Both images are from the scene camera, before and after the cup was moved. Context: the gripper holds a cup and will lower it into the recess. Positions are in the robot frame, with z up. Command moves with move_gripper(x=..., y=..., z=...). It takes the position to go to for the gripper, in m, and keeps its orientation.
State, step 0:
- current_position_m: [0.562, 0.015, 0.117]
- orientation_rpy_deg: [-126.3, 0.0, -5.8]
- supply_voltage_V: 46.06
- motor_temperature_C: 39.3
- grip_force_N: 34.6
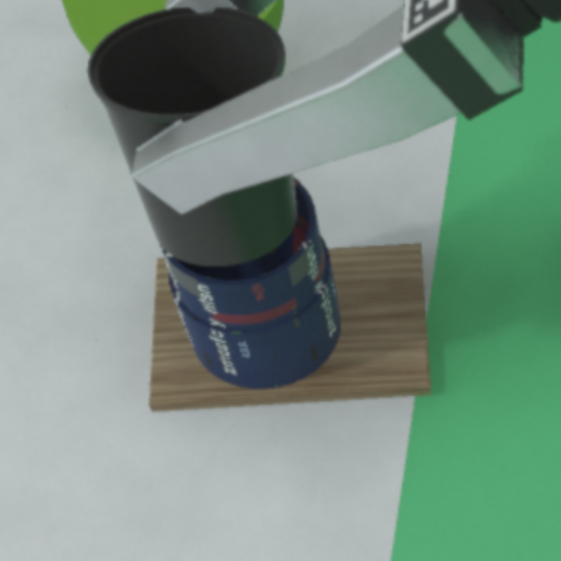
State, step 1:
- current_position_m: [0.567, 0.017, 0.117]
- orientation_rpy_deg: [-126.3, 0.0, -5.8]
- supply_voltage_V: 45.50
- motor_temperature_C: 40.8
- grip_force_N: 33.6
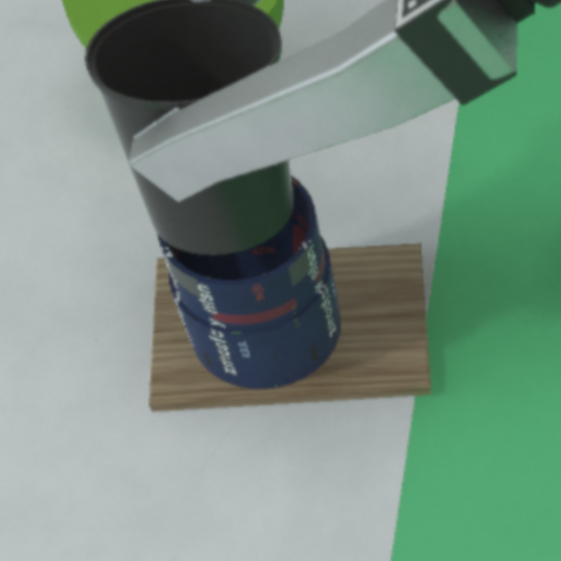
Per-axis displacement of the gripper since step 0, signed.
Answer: [0.005, 0.002, 0.000]

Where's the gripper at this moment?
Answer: [0.567, 0.017, 0.117]

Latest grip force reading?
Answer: 33.6 N

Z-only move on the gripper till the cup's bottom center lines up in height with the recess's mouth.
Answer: move_gripper(x=0.567, y=0.017, z=0.109)
